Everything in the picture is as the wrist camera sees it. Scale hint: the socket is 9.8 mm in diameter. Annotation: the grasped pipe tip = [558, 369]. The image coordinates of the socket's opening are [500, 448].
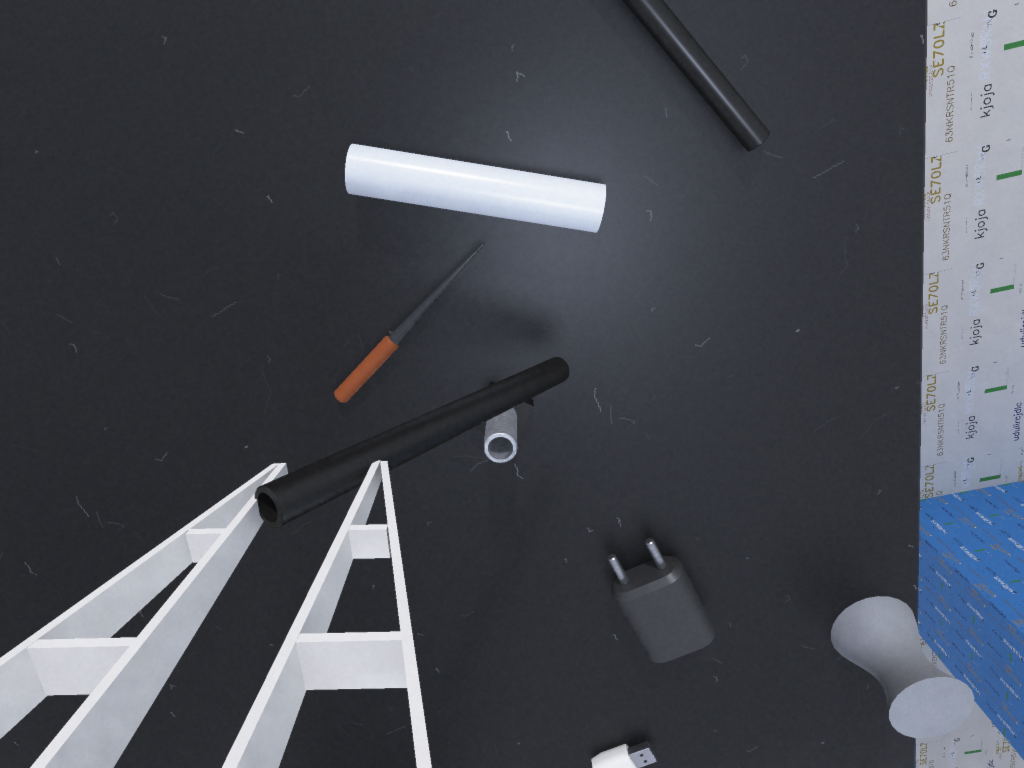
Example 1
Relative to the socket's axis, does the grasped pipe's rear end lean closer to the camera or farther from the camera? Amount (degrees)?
5° closer
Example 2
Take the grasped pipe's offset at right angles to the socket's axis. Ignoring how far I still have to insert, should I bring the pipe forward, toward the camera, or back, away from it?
I should bring it back.
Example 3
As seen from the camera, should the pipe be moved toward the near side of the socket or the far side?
far
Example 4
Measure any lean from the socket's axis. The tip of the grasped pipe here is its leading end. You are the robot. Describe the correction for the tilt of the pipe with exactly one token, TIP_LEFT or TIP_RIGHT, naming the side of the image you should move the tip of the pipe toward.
TIP_LEFT
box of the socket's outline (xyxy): [487, 436, 513, 459]
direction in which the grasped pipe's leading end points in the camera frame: [0.57, -0.26, 0.78]
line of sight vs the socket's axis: 27°
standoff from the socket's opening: 3 mm
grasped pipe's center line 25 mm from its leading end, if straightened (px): [563, 396]
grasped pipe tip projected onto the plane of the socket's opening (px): [557, 367]
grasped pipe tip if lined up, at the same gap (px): [500, 451]
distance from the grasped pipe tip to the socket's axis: 39 mm
